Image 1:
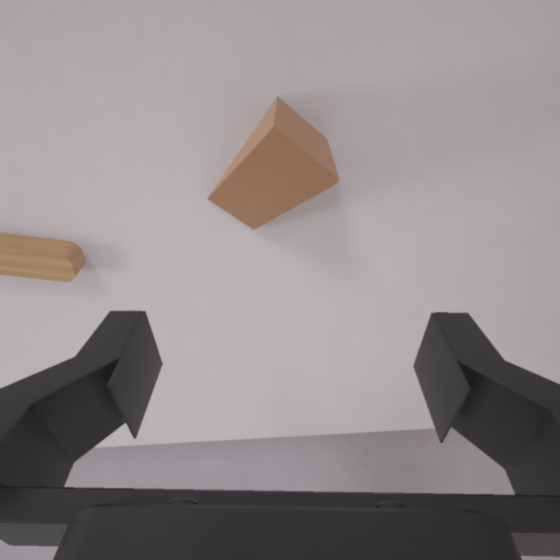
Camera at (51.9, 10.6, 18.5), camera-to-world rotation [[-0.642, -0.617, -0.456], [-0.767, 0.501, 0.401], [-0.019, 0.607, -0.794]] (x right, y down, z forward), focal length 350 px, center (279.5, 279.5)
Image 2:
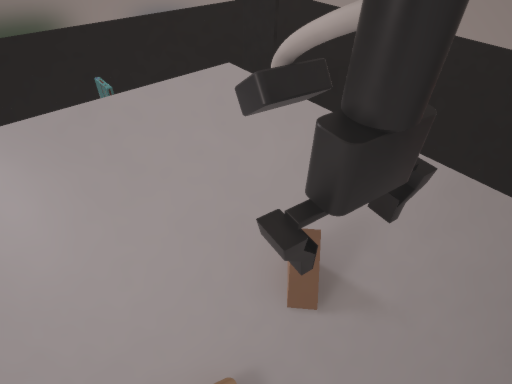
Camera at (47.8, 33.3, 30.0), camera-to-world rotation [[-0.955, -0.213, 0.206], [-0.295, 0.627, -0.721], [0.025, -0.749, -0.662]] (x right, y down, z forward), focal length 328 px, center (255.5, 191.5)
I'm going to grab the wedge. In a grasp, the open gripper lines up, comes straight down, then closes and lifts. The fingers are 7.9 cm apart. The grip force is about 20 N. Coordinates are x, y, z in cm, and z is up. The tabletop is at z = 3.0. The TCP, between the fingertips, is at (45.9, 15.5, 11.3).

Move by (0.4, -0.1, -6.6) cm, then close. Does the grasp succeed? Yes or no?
No

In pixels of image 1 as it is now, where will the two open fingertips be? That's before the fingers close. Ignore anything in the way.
(193, 221) and (373, 221)
